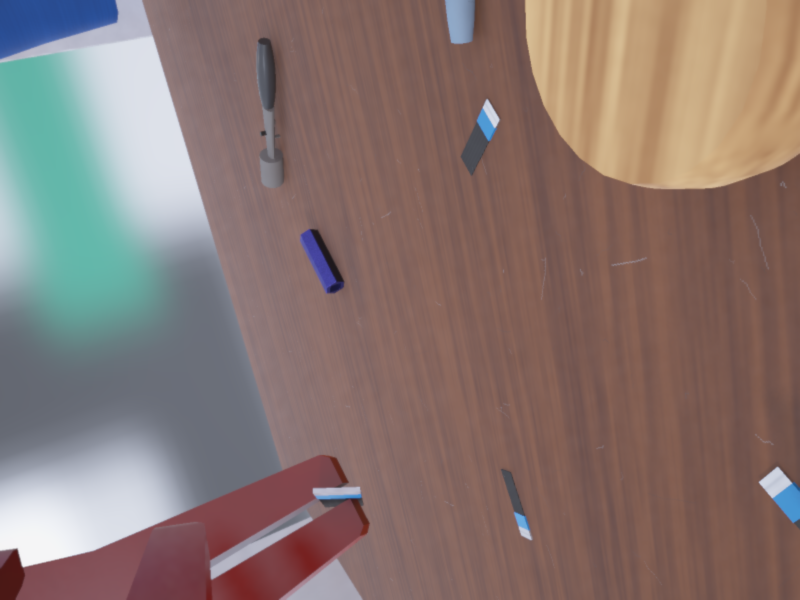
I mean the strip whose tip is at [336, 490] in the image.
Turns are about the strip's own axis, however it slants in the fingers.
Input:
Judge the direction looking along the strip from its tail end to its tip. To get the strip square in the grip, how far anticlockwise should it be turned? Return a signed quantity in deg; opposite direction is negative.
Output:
-27
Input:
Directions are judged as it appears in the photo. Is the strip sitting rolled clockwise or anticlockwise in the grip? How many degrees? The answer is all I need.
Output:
27° clockwise
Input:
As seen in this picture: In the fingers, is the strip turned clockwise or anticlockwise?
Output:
Clockwise
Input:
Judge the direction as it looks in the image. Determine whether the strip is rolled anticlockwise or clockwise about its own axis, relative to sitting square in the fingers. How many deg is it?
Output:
27° clockwise
